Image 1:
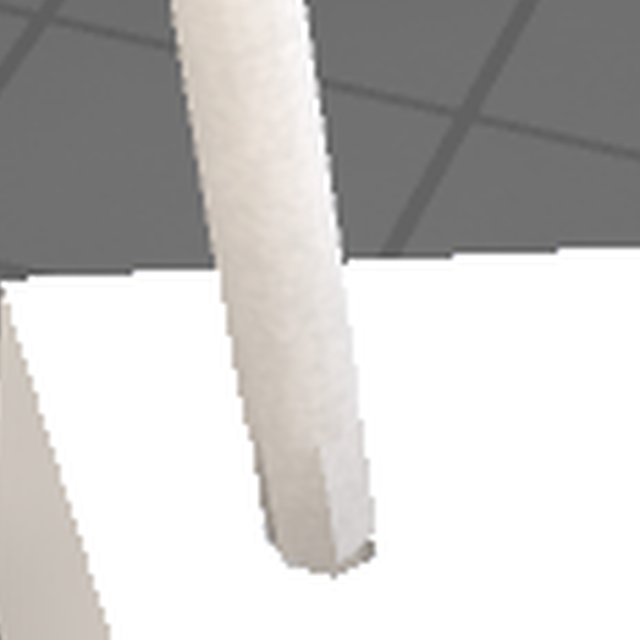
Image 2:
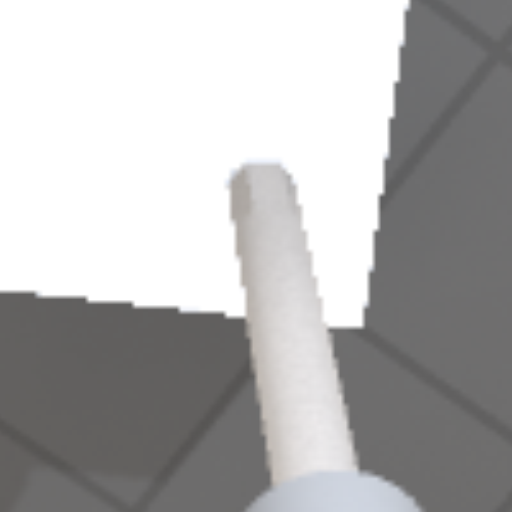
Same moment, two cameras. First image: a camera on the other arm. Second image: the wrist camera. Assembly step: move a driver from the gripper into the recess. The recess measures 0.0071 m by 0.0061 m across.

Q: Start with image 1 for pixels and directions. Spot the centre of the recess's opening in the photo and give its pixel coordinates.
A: [320, 541]

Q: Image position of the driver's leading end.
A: [321, 528]

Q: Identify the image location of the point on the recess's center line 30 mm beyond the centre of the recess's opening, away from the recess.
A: [371, 94]

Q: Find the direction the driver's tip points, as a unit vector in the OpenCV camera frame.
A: [0.22, 0.73, 0.65]

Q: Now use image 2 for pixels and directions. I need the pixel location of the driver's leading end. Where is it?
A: [261, 185]

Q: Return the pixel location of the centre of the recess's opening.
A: [261, 182]

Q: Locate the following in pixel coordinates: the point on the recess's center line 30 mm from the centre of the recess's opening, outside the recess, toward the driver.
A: [257, 278]

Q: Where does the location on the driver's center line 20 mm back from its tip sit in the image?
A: [282, 297]

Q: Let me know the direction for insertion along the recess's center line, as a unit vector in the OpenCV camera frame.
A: [0.03, -0.36, 0.93]

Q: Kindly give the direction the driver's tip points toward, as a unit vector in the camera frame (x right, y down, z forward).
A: [-0.07, -0.57, 0.82]

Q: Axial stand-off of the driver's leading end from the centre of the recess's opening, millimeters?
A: 1 mm

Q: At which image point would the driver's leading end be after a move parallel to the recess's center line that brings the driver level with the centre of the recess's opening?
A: [261, 183]

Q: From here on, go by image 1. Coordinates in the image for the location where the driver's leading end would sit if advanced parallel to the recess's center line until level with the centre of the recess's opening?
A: [319, 541]

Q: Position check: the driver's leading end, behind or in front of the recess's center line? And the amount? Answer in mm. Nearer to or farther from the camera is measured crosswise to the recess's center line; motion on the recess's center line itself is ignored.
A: 0 mm

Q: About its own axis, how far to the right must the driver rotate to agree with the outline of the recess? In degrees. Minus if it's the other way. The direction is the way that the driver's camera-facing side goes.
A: -4

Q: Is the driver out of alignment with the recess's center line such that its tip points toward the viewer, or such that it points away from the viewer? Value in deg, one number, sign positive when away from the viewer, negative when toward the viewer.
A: 11

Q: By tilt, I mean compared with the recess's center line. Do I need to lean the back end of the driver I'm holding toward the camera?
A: No.

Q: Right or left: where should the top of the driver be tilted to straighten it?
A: right

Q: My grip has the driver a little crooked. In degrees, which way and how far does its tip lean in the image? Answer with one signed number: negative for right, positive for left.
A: -10°
